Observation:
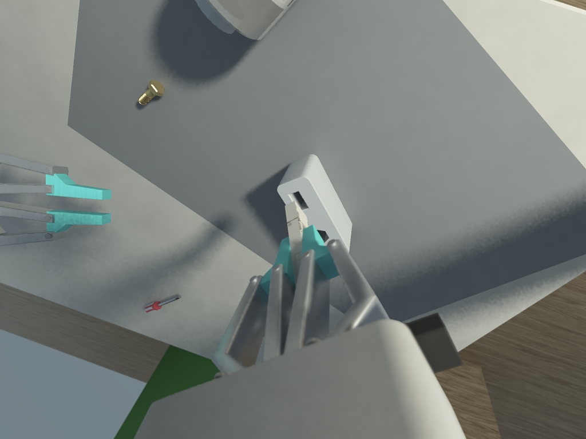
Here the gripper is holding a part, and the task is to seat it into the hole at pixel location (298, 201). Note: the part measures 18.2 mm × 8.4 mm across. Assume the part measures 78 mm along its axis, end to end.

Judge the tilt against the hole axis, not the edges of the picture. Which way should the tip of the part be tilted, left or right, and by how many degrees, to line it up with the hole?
Right, 19 degrees
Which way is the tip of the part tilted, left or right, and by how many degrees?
Left, 19 degrees
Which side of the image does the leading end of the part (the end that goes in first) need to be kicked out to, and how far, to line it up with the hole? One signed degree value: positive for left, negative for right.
-19°
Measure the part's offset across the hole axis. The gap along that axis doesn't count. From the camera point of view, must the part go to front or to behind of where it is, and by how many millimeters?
To behind, 21 mm
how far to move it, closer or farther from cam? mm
farther, 21 mm
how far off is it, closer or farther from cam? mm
closer, 21 mm
